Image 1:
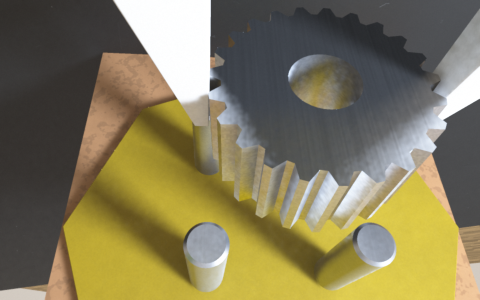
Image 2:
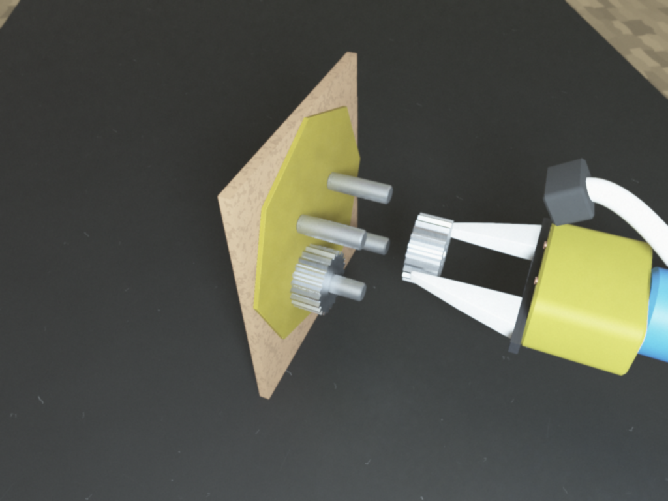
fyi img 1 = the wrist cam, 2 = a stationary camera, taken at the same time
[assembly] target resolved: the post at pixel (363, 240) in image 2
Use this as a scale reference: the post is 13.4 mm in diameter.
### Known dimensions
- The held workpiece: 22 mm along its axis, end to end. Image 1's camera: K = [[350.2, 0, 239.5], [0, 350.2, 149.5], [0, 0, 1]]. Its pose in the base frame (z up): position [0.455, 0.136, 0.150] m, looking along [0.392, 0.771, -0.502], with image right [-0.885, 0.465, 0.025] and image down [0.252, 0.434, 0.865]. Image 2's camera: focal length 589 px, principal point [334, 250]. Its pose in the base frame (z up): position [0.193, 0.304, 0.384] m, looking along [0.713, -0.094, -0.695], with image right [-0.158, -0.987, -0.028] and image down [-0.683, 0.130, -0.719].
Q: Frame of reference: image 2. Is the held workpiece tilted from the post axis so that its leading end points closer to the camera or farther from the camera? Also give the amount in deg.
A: closer, 4.1°
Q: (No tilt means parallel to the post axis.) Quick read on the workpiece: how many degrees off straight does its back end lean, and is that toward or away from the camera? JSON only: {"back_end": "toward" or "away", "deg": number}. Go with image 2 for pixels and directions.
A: {"back_end": "away", "deg": 4.1}
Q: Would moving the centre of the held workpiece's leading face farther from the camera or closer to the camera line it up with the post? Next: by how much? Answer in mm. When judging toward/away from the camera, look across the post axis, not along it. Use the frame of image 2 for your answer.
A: closer, 32 mm
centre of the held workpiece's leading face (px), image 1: [305, 141]
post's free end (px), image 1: [375, 242]
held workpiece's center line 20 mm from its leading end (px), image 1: [323, 88]
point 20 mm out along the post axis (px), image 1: [409, 221]
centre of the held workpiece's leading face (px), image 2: [412, 246]
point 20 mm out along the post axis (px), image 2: [392, 248]
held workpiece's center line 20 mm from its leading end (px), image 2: [440, 253]
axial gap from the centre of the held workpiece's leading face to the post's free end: 26 mm
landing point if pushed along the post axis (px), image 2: [376, 237]
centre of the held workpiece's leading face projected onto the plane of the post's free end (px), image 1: [285, 184]
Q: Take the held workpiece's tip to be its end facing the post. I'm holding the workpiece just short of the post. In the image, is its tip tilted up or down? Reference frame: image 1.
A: Down
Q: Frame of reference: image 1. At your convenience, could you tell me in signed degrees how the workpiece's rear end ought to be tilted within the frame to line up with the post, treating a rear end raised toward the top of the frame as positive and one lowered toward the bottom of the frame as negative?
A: -2.6°
